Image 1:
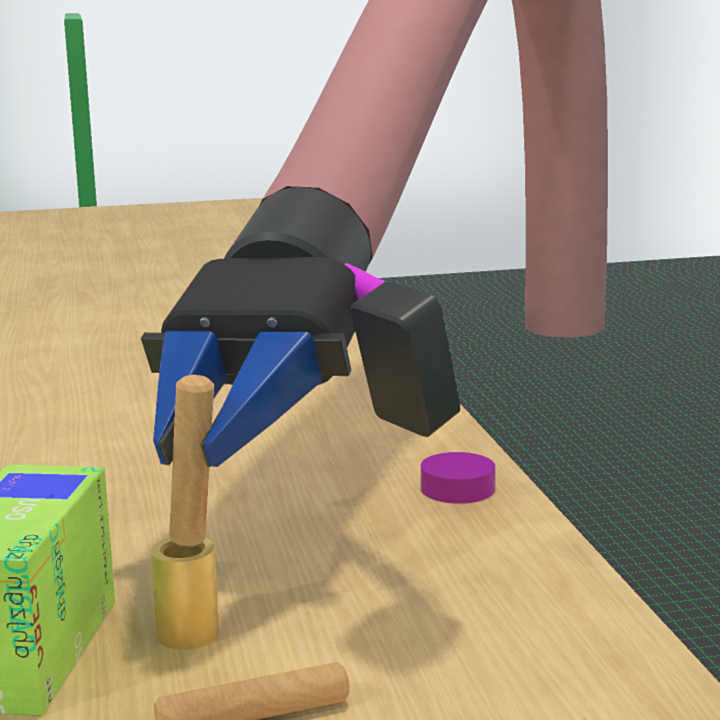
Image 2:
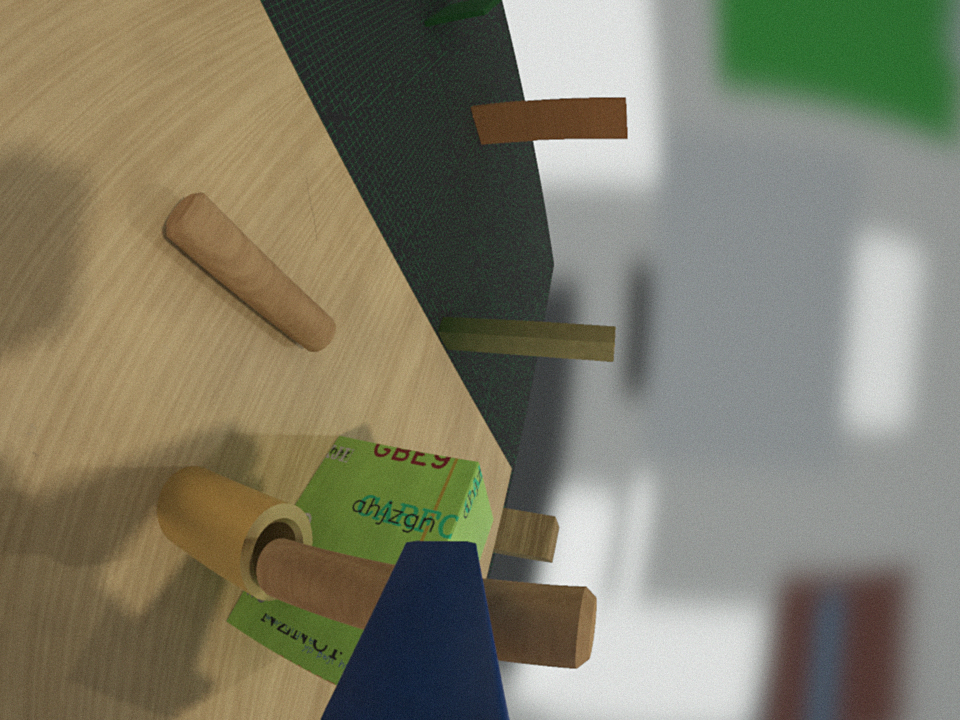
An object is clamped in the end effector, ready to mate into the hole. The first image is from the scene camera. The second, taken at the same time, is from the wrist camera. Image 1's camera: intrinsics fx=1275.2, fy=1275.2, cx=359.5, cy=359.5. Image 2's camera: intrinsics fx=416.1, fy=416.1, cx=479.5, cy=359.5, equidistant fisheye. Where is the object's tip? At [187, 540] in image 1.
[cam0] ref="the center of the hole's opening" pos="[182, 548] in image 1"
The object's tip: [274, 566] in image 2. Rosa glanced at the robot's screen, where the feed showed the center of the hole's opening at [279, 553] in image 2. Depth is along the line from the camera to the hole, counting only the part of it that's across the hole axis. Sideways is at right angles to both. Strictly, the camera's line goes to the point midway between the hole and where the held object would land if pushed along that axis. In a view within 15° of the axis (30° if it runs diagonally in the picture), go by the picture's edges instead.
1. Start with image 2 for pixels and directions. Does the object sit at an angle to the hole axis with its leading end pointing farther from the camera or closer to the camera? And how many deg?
6° farther
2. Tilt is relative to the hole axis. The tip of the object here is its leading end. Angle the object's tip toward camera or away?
toward
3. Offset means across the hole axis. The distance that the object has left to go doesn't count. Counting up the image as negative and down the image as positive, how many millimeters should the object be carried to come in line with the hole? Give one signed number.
-3.8 mm
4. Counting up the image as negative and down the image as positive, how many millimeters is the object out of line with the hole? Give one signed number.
+3.8 mm
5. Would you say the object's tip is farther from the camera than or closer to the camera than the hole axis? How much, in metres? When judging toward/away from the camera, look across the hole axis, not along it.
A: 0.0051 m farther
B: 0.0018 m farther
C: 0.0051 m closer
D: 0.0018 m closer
D
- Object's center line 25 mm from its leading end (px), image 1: [189, 490]
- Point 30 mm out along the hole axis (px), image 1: [178, 485]
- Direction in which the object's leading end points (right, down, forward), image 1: [-0.10, 0.93, 0.36]
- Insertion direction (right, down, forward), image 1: [0.02, 0.96, 0.29]
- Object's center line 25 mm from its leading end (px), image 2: [350, 590]
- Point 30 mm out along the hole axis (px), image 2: [373, 592]
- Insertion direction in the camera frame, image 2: [-0.94, -0.08, 0.32]
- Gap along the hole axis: 0.0019 m
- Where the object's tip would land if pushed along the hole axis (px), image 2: [269, 563]
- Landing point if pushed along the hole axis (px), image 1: [187, 544]
